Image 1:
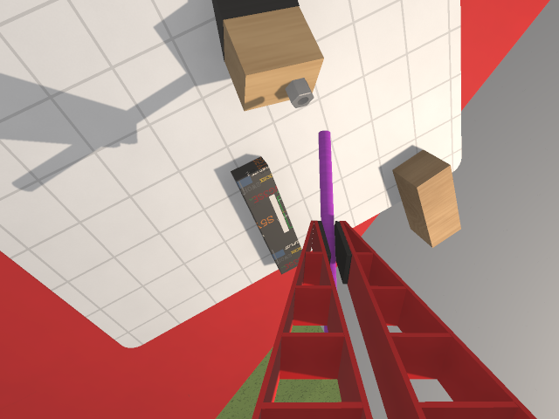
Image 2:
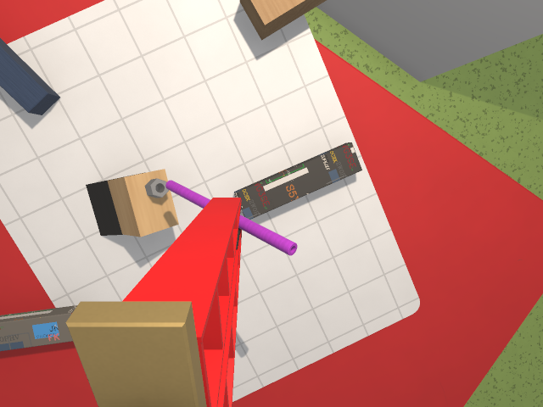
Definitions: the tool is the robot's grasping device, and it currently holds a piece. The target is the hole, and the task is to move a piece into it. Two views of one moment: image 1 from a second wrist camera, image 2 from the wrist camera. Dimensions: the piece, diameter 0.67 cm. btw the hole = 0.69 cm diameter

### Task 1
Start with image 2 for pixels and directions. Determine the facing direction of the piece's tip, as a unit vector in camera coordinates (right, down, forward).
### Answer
[-0.73, -0.32, 0.61]

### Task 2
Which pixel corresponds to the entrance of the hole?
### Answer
(160, 188)

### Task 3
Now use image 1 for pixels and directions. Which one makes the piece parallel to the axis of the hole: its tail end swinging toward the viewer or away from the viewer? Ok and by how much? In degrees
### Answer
7° away

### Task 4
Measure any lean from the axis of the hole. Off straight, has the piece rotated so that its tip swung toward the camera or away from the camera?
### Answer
Away from the camera

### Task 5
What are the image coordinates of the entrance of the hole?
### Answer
(303, 101)

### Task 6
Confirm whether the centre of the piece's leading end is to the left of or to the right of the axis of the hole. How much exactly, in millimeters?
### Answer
3.3 mm right

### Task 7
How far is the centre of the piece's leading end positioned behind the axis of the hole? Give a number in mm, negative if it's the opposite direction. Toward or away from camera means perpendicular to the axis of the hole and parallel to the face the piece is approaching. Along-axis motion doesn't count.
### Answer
-3.0

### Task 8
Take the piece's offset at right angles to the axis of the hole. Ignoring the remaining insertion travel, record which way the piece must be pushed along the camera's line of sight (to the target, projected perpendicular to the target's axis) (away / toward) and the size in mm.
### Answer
Away, 3.0 mm

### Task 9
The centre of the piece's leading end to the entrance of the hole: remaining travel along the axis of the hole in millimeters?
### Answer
25.1 mm

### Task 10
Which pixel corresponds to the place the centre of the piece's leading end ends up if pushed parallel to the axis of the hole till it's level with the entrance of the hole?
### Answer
(307, 95)

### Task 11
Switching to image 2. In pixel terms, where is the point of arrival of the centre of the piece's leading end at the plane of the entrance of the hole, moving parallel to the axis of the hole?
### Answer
(154, 186)

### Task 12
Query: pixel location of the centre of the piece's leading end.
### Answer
(170, 184)

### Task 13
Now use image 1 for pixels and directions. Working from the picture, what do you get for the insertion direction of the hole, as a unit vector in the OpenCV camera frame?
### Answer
[-0.35, -0.90, 0.26]

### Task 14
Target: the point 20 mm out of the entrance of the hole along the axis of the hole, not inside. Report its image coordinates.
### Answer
(316, 130)

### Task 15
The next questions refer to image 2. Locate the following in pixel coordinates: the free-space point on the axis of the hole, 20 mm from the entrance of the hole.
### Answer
(172, 186)

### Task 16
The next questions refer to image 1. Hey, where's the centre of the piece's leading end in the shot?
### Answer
(324, 133)

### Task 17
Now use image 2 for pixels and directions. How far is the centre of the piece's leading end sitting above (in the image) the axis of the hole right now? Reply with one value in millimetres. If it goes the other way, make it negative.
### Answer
1.3

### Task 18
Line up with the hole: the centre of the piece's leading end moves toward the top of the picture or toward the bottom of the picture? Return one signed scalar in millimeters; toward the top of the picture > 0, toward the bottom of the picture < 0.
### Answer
-1.3
